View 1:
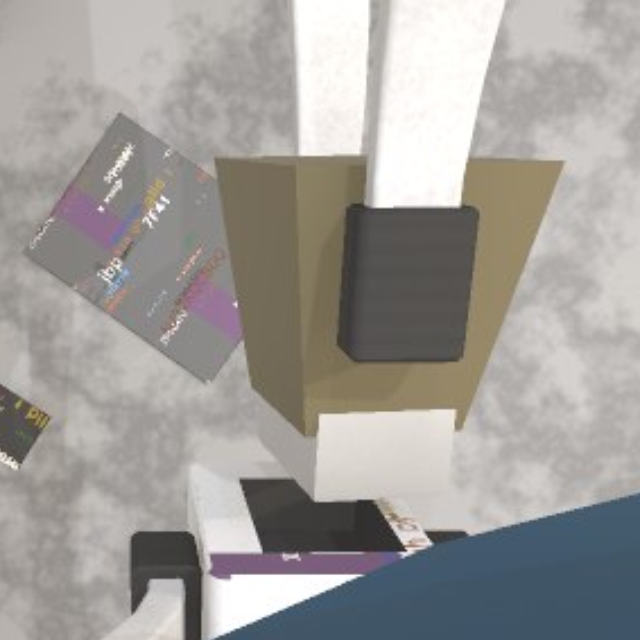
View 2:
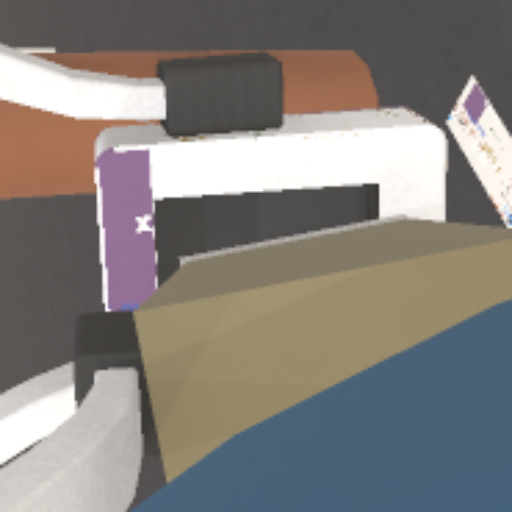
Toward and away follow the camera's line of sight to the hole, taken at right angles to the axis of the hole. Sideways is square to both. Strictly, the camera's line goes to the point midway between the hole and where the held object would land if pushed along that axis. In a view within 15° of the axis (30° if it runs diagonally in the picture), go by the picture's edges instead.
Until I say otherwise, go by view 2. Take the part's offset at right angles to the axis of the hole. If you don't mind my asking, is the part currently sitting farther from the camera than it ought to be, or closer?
farther

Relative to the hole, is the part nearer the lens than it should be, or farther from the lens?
Farther

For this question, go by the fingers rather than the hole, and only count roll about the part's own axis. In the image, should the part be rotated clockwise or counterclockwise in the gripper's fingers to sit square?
clockwise

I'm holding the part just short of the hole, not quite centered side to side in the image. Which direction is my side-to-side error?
Rightward.

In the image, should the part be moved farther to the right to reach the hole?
No

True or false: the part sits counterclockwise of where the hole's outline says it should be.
True.

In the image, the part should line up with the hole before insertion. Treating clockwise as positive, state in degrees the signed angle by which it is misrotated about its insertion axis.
-7°

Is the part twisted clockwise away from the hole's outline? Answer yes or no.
No
